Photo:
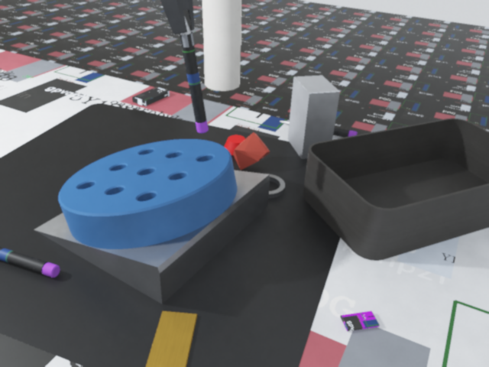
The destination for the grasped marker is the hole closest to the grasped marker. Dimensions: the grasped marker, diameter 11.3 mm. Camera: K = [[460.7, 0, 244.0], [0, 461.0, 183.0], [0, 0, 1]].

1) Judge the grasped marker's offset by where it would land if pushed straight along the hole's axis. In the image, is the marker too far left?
No

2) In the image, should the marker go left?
Yes

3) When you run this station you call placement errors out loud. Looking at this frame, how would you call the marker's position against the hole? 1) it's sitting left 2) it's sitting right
2

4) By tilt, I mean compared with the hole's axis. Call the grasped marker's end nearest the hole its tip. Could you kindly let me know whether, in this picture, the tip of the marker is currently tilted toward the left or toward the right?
The tip is tilted toward the left.

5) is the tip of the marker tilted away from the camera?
yes
